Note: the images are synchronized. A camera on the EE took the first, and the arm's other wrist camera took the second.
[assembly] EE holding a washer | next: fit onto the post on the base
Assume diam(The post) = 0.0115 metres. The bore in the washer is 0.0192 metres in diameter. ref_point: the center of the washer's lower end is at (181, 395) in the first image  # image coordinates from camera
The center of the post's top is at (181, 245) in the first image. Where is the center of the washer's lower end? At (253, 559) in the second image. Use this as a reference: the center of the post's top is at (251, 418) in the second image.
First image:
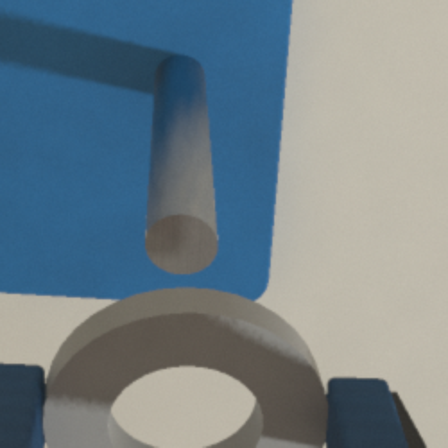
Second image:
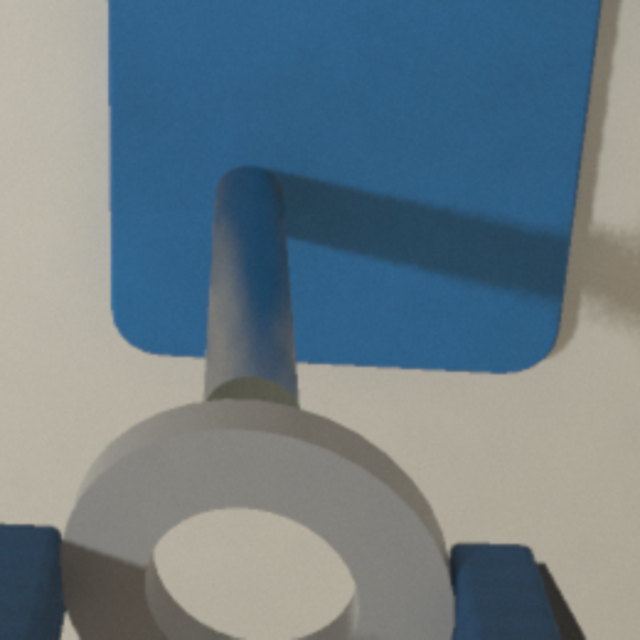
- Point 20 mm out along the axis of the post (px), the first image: (182, 338)
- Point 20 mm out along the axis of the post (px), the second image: (252, 542)
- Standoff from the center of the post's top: 26.3 mm
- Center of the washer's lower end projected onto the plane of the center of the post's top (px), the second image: (251, 392)
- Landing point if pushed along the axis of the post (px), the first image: (180, 263)
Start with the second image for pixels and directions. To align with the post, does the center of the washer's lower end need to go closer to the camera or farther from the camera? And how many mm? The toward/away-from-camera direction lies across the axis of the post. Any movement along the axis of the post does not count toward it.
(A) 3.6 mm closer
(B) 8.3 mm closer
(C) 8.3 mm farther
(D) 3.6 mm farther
D
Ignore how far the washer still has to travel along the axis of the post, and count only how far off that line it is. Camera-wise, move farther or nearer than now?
Farther
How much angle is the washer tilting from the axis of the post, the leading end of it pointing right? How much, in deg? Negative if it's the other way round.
+4.8
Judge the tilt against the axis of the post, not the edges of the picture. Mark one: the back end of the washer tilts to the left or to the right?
left
